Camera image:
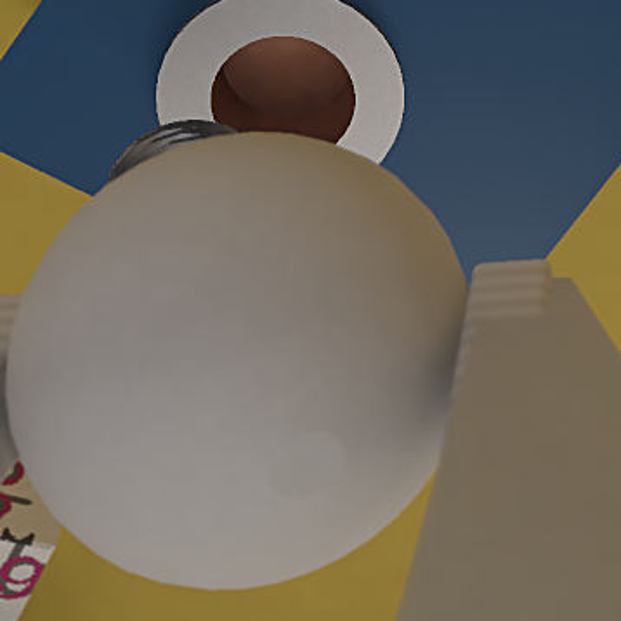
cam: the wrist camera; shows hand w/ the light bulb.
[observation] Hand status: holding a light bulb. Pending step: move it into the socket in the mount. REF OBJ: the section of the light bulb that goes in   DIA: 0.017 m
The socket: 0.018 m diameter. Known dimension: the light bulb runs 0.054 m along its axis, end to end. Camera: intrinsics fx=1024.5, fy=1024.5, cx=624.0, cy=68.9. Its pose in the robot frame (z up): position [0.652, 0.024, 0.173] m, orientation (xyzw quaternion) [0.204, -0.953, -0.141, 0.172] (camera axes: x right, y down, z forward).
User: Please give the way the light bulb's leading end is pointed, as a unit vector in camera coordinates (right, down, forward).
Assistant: [-0.50, -0.23, 0.84]
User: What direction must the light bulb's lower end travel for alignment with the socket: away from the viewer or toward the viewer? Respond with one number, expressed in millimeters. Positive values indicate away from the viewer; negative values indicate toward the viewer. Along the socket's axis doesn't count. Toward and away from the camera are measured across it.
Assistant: -3
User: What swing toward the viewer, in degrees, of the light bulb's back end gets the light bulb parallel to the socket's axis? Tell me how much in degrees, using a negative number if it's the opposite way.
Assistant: -8
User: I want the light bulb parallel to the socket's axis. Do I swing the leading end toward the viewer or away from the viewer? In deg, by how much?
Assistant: 8 deg toward
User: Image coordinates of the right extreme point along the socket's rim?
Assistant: [354, 111]
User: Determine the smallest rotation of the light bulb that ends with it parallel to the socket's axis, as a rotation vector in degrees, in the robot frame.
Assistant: [-11, 10, 0]
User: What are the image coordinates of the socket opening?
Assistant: [284, 101]
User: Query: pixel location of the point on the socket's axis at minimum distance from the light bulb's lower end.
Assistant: [278, 178]
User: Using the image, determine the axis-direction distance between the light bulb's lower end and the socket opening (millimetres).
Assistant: 23
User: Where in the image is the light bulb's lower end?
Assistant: [189, 191]
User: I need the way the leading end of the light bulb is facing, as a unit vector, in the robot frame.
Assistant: [0.18, 0.19, -0.97]
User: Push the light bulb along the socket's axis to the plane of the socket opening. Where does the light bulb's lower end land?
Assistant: [209, 110]
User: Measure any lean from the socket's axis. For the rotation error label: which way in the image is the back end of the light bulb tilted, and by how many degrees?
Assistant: Right, 12°
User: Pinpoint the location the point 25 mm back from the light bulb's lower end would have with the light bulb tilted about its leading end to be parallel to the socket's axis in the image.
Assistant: [156, 320]
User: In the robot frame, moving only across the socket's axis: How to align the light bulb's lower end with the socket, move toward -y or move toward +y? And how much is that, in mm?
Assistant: 4 mm -y
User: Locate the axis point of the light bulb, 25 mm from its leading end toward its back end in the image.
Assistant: [229, 284]
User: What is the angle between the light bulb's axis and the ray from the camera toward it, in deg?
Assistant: 21
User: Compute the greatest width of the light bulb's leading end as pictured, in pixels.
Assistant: 155
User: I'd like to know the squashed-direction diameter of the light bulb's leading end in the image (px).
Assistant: 132
